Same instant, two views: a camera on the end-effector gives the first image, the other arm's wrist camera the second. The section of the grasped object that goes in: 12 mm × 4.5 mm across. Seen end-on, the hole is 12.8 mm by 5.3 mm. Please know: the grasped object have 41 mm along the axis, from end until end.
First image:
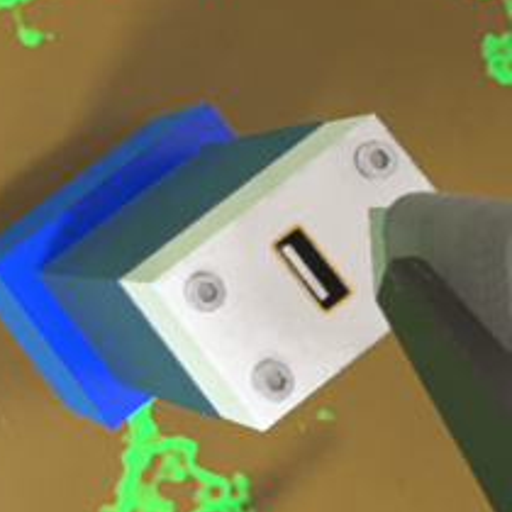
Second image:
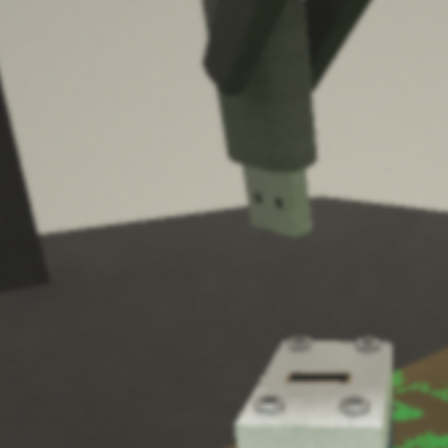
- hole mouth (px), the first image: (311, 268)
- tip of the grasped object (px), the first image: (388, 253)
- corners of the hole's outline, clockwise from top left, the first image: (272, 245), (298, 225), (351, 292), (325, 312)
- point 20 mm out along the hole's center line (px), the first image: (382, 271)
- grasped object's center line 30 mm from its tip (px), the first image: (501, 282)
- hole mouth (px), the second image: (319, 377)
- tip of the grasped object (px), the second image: (281, 227)
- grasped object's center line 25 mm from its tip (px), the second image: (262, 78)
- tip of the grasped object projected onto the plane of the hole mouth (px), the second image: (292, 382)
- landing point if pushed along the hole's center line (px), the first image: (276, 251)
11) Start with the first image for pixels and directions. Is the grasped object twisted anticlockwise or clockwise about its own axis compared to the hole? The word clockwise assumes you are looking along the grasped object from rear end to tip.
clockwise
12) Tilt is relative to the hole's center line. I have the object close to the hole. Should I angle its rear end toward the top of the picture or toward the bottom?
Top
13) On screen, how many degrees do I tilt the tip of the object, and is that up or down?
5.7°, down
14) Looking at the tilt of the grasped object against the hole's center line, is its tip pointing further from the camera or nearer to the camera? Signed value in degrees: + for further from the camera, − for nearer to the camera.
9.1
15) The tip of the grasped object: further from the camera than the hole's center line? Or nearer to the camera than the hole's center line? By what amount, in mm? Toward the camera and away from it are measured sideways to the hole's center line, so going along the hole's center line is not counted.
nearer, 5.4 mm
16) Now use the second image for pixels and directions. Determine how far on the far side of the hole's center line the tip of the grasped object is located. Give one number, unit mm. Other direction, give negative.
-1.8
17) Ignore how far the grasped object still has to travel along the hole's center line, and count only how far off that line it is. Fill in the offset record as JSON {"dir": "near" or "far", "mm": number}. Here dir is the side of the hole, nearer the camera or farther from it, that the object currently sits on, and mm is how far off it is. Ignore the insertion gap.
{"dir": "near", "mm": 1.8}
